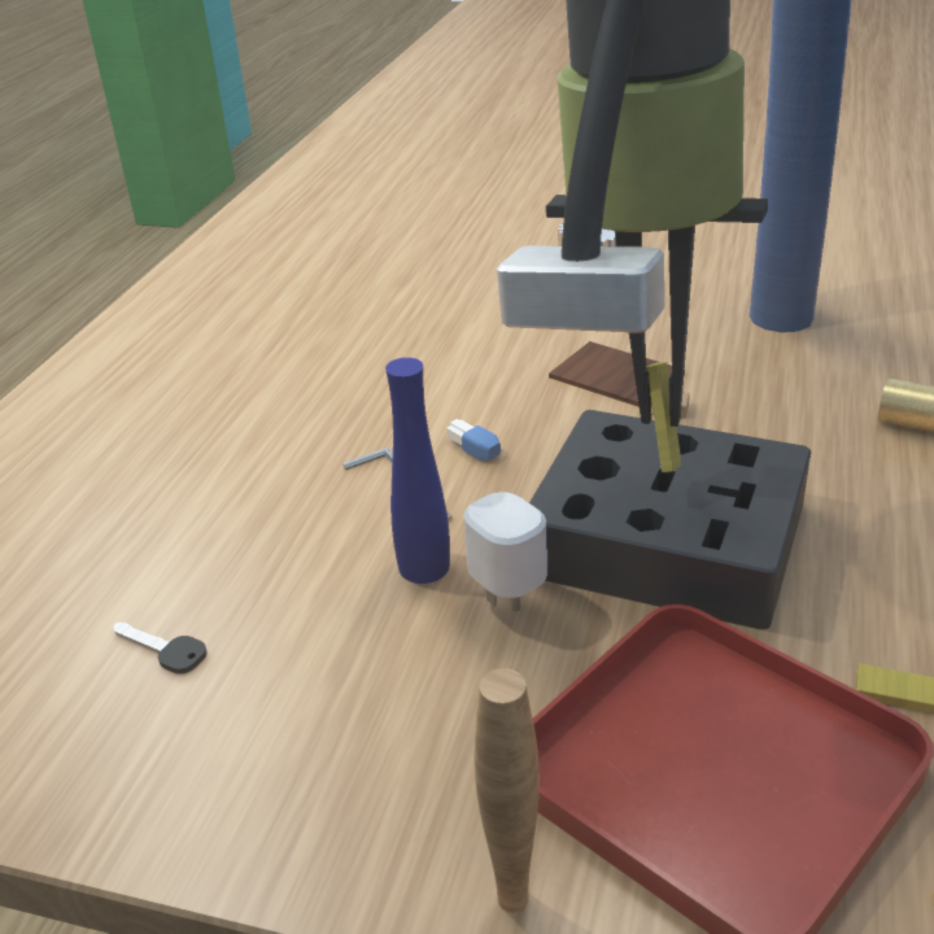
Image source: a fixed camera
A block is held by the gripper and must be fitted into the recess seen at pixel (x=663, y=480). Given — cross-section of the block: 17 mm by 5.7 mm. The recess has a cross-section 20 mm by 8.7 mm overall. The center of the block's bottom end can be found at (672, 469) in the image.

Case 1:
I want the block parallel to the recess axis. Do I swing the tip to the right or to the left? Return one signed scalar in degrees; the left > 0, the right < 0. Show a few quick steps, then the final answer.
Tip at (672, 469)
50 mm back along its center line: (657, 367)
If it were straight, that would be at (677, 380)
The difference has a component of 21.3 px to the left
At about 2.16 px/mm, that's 21.3 / 2.16 = 9.9 mm
Its tail end leans asin(9.9 / 50) = 11° that way, so its tip points to the right
Answer: 11
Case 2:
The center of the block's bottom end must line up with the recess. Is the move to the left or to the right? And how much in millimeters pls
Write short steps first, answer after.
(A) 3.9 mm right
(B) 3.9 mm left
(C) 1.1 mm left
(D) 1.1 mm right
Tip at (672, 469), recess at (663, 480)
Gap along the axis ≈ 16.3 mm
Pushed straight in, it lands at (670, 496)
Its miss has a component of 8.0 px to the right
Scale that way ≈ 2.03 px/mm
Offset = 8.0 / 2.03 = 3.9 mm
Answer: B
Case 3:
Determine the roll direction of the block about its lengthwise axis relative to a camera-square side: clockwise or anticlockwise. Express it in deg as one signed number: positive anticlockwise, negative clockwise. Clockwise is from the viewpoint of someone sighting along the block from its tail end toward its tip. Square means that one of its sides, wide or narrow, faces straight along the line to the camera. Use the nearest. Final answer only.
-16
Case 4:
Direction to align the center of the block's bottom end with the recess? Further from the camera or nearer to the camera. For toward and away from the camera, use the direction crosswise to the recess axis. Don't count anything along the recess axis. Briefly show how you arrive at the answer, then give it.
Tip at (672, 469), recess at (663, 480)
Gap along the axis ≈ 16.3 mm
Pushed straight in, it lands at (670, 496)
Its miss has a component of 15.4 px nearer to the camera
Scale that way ≈ 1.18 px/mm
Offset = 15.4 / 1.18 = 13.1 mm
Answer: further
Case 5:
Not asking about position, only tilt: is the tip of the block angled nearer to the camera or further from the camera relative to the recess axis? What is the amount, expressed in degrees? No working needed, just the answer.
nearer, 27 degrees
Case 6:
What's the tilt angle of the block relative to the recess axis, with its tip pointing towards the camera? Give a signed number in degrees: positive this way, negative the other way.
27
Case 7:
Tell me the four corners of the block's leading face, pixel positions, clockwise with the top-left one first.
(662, 472), (671, 466), (680, 465), (672, 471)
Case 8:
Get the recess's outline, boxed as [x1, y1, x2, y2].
[649, 467, 676, 493]
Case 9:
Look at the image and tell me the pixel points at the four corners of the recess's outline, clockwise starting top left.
(659, 467), (676, 470), (666, 493), (649, 489)
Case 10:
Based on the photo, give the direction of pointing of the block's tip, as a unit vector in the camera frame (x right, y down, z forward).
[0.16, 0.98, 0.11]
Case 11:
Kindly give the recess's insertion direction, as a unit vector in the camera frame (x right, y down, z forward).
[0.05, 0.82, 0.58]
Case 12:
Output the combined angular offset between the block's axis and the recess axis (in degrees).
29 degrees
